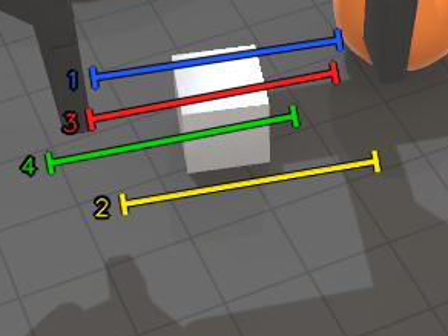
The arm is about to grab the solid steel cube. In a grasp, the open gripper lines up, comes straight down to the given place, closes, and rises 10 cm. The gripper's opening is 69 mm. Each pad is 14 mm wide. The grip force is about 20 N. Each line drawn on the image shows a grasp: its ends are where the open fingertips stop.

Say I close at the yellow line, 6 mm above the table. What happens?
The fingers miss it, and close on air.
